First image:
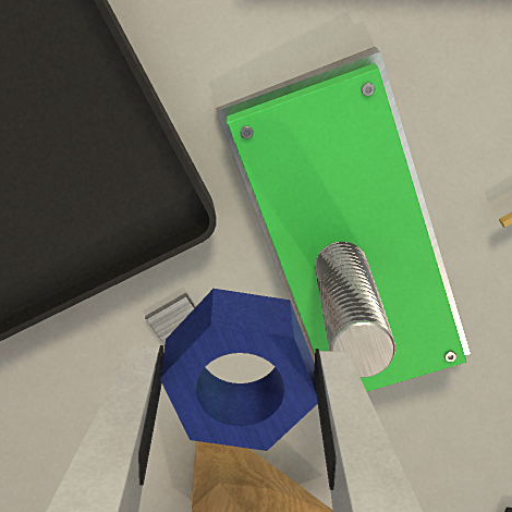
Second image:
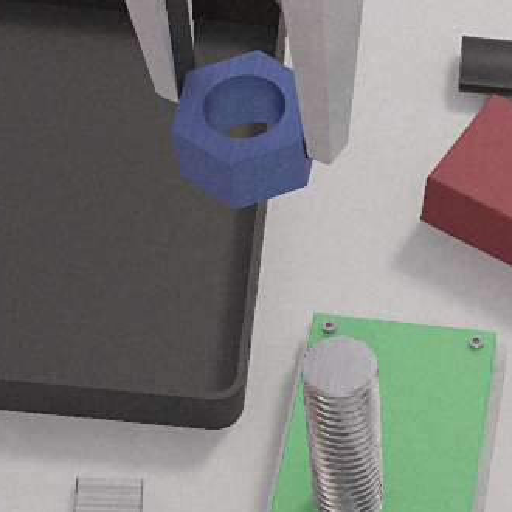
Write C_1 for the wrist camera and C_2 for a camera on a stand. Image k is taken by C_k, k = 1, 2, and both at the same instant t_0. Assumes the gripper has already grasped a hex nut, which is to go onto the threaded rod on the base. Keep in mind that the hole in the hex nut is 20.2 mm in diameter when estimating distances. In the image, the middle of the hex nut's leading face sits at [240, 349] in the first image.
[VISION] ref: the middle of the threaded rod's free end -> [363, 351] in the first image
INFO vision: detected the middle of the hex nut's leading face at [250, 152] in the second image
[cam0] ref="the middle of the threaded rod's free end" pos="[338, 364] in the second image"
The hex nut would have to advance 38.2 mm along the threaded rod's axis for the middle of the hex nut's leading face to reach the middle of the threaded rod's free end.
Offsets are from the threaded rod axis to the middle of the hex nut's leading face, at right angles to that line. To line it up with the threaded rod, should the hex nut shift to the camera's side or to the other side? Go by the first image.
the other side

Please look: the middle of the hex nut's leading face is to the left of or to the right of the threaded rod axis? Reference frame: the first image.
Left

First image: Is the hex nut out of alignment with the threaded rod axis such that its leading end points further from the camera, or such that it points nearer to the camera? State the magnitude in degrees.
Nearer, 3°

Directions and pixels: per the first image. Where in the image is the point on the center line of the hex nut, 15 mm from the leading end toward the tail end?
[240, 385]

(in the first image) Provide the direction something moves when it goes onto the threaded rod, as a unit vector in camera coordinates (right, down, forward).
[0.02, -0.39, 0.92]

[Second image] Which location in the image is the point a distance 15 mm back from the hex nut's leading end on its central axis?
[244, 111]

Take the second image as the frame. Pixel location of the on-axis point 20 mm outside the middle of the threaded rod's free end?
[335, 315]

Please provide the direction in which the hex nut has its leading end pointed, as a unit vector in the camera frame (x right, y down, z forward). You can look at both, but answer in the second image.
[0.06, 0.53, 0.85]

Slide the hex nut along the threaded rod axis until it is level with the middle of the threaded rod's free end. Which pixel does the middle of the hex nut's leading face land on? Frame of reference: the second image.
[261, 252]

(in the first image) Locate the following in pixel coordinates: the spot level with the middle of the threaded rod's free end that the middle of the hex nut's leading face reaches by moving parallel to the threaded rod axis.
[241, 282]
